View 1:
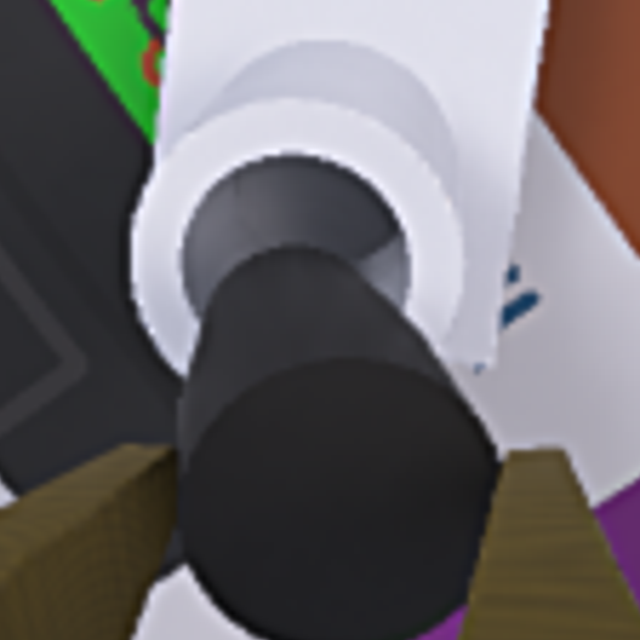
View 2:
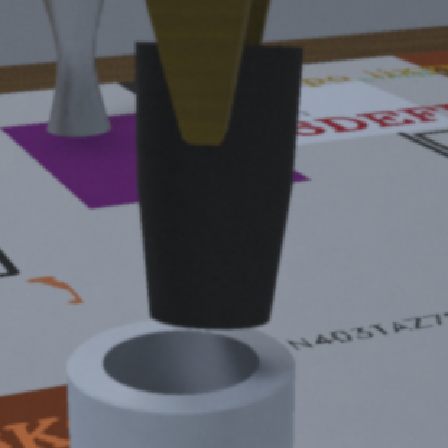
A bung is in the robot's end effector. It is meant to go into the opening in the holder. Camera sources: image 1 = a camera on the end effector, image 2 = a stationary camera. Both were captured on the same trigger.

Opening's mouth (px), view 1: [295, 268]
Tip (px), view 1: [293, 334]
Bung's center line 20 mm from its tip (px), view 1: [315, 413]
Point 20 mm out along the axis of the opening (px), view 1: [274, 335]
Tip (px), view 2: [209, 316]
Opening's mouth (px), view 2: [181, 360]
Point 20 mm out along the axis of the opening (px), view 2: [179, 234]
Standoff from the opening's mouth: 7.4 mm
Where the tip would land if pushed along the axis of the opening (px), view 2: [209, 362]
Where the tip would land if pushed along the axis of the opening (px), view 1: [299, 310]
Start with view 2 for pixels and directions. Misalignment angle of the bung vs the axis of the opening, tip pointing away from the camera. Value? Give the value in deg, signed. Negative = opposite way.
-10
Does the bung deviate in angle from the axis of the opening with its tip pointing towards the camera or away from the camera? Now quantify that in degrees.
10° towards
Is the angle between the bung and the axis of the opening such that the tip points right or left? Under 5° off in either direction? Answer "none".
none
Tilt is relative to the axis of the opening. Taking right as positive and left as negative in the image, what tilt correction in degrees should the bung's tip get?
2°
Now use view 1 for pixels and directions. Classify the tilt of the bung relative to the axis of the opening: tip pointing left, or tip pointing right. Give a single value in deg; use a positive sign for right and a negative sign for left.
-10
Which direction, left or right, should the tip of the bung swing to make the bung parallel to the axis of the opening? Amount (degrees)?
10° right
